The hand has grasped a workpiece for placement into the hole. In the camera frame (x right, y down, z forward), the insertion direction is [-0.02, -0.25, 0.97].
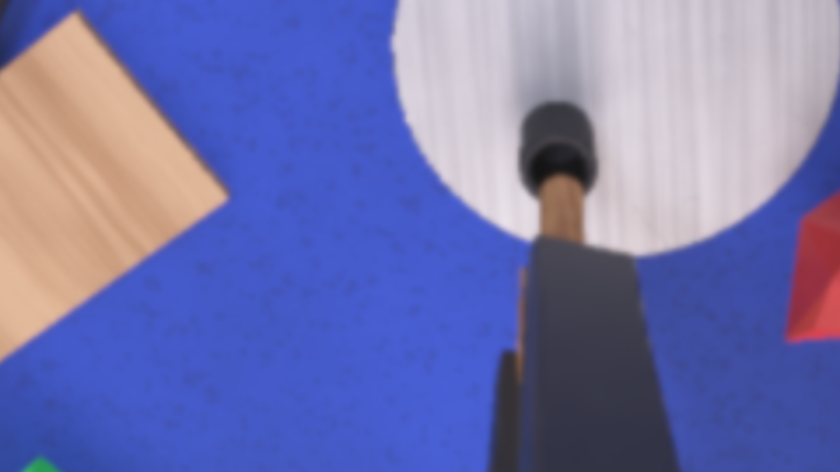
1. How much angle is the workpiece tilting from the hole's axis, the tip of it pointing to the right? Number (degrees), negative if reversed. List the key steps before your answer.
Tip at [561, 196]
10 mm back along its center line: [561, 228]
If it were straight, that would be at [563, 225]
The difference has a component of 1.5 px to the left
At about 7.05 px/mm, that's 1.5 / 7.05 = 0.2 mm
Its back end leans asin(0.2 / 10) = 1° that way, so its tip points to the right
Answer: 1
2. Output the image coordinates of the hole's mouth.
[558, 170]
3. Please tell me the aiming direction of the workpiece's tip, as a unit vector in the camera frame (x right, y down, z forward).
[0.00, -0.30, 0.95]
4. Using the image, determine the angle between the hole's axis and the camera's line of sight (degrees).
23
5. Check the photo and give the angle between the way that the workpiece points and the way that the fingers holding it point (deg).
0
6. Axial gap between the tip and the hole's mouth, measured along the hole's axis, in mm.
12.6 mm
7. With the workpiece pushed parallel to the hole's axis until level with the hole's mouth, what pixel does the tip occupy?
[559, 163]
